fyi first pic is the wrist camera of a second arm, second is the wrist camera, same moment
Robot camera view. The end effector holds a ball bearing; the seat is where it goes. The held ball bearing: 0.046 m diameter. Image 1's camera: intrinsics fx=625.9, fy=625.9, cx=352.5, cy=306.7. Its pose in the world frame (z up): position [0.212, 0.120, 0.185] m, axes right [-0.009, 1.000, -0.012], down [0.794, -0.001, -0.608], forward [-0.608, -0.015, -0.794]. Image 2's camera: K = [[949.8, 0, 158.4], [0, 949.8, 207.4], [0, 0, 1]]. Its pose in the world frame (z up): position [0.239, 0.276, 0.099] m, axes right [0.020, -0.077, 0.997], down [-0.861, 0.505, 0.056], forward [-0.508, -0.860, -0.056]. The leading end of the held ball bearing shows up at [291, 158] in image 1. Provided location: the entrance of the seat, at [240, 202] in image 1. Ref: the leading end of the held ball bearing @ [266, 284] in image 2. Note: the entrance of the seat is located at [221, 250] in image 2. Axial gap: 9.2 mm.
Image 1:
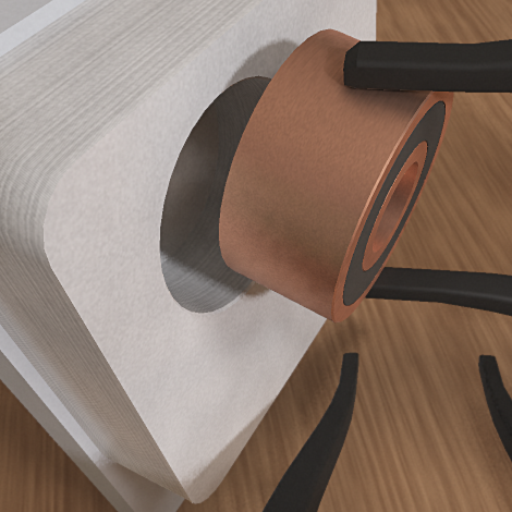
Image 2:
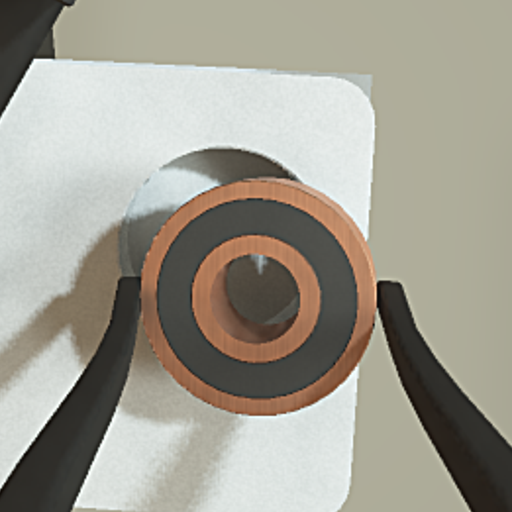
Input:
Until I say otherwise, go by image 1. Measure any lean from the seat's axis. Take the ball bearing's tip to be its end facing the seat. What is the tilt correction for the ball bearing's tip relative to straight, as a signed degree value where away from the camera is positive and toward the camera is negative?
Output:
+6°

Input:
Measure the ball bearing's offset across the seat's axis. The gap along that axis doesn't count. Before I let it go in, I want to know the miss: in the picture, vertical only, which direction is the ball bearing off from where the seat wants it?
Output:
Up

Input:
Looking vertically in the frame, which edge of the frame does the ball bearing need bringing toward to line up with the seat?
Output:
The bottom edge

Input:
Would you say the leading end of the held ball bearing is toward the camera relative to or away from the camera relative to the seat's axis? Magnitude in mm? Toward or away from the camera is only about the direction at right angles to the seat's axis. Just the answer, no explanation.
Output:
Toward, 3.6 mm

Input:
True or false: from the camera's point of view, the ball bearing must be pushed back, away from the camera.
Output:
True

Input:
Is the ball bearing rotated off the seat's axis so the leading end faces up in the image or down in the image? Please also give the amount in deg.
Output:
Up, 7°

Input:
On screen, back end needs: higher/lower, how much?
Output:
Higher, 7°

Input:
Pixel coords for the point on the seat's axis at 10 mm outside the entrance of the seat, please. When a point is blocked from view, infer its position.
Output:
[285, 218]

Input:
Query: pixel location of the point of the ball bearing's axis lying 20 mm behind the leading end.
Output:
[388, 204]

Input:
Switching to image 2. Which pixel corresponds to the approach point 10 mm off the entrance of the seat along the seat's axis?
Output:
[221, 256]

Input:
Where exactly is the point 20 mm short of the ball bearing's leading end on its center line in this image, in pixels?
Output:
[255, 298]

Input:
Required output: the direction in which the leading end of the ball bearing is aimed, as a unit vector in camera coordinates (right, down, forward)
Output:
[0.22, -0.06, 0.97]

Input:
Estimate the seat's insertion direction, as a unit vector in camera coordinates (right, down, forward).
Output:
[0.06, -0.08, 1.00]

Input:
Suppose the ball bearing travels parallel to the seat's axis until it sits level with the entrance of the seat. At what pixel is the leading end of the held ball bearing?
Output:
[264, 277]

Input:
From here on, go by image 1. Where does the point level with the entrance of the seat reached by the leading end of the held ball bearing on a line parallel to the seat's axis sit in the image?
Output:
[248, 144]

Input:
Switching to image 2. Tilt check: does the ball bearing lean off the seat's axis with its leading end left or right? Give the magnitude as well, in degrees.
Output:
Right, 9°

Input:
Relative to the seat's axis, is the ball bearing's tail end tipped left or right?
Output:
Left

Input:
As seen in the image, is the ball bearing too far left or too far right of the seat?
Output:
Too far right

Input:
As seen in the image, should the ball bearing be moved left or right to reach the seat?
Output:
Left
